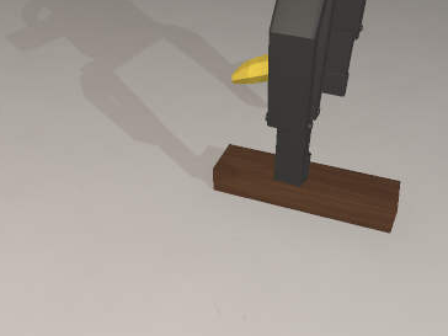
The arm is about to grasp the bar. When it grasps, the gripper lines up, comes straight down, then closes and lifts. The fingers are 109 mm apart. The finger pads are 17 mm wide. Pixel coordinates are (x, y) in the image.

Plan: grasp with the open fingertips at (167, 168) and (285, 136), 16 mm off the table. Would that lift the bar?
No
